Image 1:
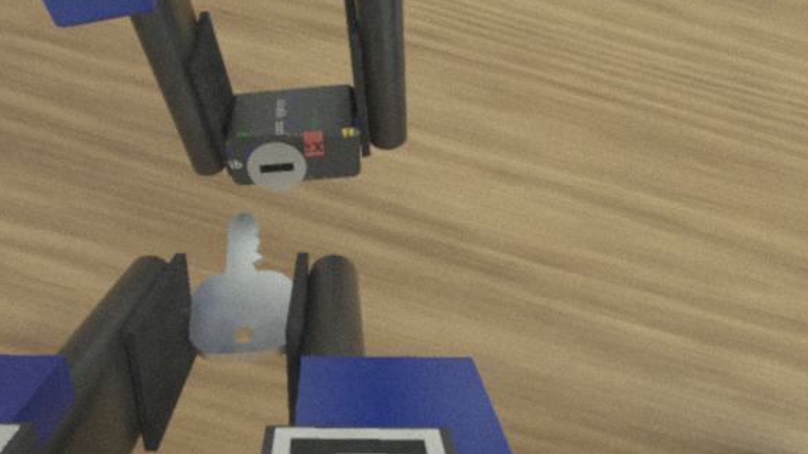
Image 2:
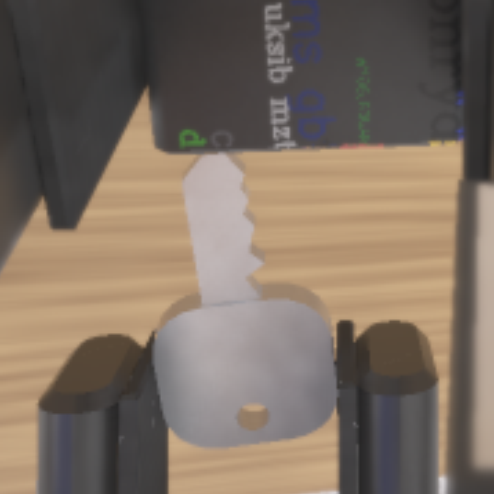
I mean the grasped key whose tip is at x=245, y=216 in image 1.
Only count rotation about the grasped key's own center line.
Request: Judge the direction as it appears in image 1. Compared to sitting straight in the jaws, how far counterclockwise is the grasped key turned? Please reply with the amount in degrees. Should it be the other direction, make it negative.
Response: 0.0

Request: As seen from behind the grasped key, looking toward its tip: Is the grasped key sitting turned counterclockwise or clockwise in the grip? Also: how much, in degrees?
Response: 0.0°

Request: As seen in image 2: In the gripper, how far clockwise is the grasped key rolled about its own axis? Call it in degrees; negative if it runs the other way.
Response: 0.0

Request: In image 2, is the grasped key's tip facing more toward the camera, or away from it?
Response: Toward
